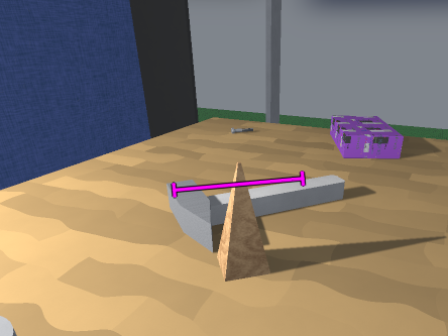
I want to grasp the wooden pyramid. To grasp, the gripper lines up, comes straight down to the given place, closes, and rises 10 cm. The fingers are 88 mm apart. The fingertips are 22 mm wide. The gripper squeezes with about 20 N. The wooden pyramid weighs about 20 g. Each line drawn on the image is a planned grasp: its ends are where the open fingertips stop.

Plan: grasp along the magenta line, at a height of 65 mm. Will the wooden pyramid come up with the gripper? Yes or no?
Yes
